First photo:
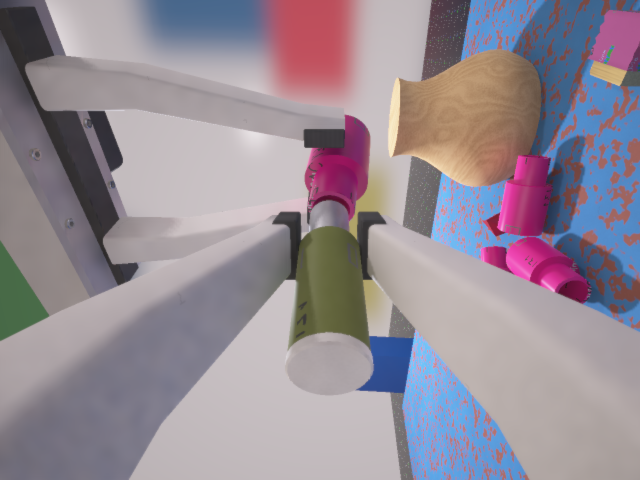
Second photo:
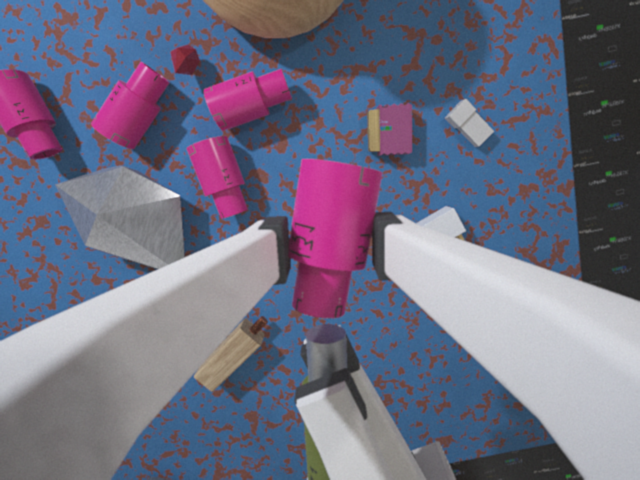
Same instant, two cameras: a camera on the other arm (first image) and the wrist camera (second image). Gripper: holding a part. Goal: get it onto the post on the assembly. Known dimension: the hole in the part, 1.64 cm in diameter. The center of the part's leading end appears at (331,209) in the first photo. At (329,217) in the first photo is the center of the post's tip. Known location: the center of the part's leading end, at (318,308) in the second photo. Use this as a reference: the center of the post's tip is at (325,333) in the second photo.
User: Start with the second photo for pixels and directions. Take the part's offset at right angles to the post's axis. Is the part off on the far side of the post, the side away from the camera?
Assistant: Yes

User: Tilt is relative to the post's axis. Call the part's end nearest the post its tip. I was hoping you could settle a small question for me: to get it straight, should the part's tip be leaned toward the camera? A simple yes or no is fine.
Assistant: No

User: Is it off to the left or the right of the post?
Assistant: left

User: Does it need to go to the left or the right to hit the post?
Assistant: right

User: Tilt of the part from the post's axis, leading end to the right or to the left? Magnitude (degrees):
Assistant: 12° left
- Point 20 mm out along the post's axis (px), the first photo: (329,193)
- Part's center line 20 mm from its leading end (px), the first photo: (336,180)
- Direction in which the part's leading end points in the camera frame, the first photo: [-0.11, 0.73, -0.68]
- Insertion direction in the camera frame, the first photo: [0.00, 0.58, -0.82]
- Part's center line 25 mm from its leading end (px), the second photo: (328,245)
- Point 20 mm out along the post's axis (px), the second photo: (323,284)
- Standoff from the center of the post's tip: 10.0 mm
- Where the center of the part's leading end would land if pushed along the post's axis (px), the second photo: (319,332)
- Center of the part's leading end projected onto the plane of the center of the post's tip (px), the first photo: (331,222)
